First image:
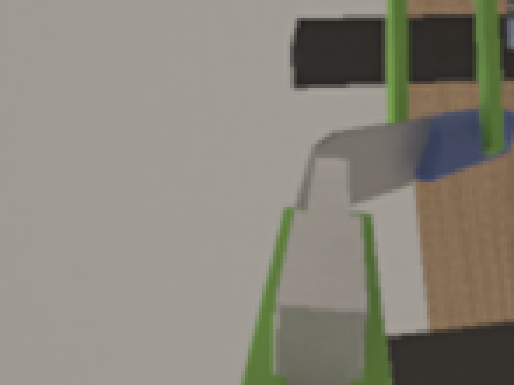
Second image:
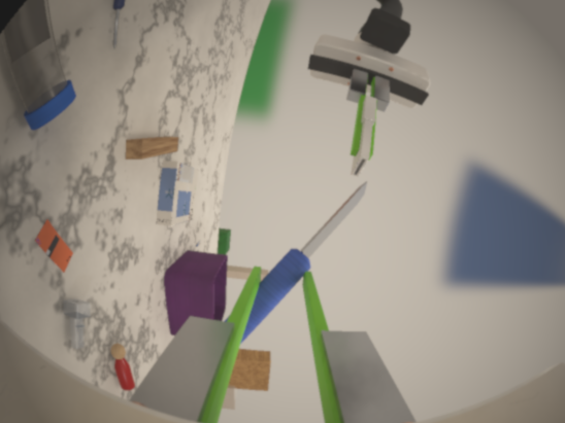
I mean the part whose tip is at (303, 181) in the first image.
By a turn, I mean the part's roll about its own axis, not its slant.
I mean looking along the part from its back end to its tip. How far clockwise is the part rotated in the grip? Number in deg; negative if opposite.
-15
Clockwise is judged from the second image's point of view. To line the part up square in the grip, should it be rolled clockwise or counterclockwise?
Clockwise
